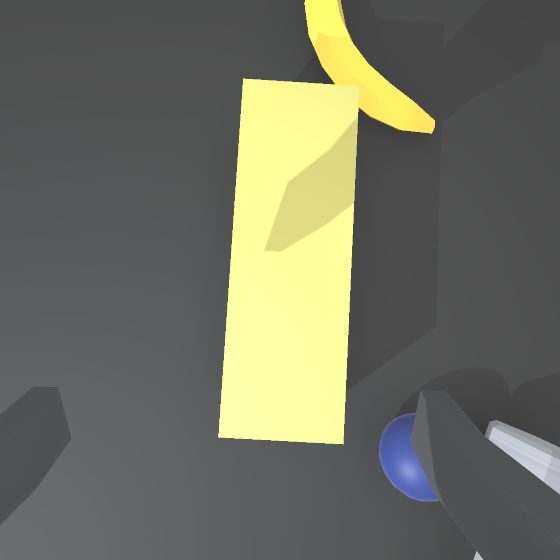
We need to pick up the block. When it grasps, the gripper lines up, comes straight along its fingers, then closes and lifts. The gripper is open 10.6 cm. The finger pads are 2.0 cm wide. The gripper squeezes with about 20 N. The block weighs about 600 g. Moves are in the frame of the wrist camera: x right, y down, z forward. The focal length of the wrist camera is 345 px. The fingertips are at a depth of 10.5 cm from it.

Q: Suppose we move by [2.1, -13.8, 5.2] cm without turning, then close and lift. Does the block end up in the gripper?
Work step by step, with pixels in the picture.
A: Open fingertips: [182, 62] and [416, 67]
Their height above the table: 8.3 cm
Way in: clear.
Between the pads: nothing. They close 1.9 cm short of it.
Answer: No

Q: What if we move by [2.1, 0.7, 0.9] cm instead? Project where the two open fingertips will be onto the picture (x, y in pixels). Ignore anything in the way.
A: [148, 424] and [468, 427]

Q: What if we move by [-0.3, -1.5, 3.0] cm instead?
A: [106, 345] and [377, 348]

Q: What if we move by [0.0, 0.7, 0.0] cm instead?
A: [65, 437] and [415, 440]

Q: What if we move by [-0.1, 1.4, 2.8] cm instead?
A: [109, 422] and [384, 424]

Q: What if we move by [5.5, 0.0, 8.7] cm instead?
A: [262, 353] and [453, 355]

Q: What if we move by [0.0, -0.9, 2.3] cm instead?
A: [103, 366] and [391, 369]
